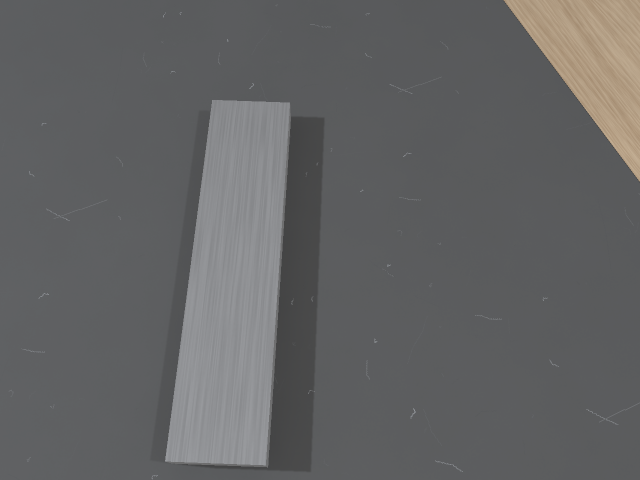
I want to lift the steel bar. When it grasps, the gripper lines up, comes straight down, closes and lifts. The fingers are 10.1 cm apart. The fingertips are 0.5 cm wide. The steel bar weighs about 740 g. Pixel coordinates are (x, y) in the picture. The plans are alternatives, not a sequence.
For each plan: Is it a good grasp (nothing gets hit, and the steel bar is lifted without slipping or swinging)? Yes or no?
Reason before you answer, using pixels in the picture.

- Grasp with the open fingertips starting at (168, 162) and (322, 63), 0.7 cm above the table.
Way in: clear.
The fingers overlap it by 0.6 cm from their tips.
They meet a corner or a slope.
That's too steep for friction to hold.
Answer: No

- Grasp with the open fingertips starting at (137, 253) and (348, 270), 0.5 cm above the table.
Way in: clear.
The fingers overlap it by 0.8 cm from their tips.
Width at the pads: 4.0 cm
Once gripped, the pads press on it head-on.
Weight: about 740 g
Center of mass: (237, 264), 0.3 cm horizontally from the middle of where it's gripped
The pads can hold that.
Answer: Yes
